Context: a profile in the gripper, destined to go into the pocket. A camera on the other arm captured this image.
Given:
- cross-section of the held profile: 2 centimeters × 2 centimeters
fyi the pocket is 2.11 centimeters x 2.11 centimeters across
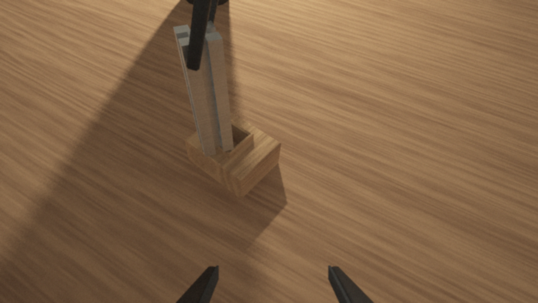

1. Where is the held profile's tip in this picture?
(215, 142)
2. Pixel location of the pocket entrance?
(228, 134)
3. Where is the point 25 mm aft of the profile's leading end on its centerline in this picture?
(211, 116)
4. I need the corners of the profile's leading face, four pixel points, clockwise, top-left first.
(198, 137), (225, 129), (233, 148), (205, 157)
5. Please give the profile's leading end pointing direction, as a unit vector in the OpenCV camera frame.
[-0.02, 0.65, 0.76]
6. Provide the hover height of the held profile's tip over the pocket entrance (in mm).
2 mm
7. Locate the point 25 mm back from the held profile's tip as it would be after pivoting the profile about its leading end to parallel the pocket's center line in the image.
(213, 116)
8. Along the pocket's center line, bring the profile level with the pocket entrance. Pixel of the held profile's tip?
(215, 145)
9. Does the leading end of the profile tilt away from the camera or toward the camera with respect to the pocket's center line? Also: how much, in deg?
toward, 0.6°
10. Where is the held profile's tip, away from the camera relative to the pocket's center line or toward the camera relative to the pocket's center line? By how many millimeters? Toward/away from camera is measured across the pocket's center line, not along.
toward, 9 mm
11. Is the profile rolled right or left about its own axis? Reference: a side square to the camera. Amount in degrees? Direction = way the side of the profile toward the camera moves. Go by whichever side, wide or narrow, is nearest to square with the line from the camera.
right, 9.2°
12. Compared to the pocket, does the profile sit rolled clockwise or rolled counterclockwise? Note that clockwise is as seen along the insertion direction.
clockwise
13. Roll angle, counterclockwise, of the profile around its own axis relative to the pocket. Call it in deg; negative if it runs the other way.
-28.8
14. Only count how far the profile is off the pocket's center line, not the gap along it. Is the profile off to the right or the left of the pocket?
It's off to the left.
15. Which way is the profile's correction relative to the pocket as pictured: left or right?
Right
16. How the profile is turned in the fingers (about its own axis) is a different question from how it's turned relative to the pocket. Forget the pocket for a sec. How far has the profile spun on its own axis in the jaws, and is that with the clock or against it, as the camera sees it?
20.7 degrees against the clock
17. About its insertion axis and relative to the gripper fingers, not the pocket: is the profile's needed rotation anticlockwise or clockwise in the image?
clockwise
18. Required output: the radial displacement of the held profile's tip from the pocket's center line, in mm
13 mm
